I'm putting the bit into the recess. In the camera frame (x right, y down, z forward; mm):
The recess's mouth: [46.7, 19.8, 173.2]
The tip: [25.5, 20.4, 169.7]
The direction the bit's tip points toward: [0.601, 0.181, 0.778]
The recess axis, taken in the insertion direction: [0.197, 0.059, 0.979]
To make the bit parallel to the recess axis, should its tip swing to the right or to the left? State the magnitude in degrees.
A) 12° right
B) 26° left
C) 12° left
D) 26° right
B
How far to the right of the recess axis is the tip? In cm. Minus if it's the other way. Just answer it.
-2.0
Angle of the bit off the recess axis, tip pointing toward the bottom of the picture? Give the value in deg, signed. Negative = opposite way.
+8
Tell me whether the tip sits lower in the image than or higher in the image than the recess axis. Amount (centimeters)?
0.1 cm lower
